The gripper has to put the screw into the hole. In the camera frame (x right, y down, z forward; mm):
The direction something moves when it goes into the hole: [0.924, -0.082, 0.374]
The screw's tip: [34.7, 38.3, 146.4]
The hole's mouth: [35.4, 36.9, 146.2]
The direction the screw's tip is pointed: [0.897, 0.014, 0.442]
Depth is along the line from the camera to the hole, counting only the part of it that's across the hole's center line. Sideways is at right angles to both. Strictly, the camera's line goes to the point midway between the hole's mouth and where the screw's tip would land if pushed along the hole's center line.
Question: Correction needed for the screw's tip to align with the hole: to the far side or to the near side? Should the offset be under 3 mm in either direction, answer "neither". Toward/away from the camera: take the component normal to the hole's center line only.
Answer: neither
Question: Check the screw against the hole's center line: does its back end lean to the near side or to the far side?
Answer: near side
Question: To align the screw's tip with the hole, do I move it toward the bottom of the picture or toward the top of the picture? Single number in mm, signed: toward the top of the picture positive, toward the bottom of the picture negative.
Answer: 1
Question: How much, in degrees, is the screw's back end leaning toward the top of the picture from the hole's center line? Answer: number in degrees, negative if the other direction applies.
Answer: 4
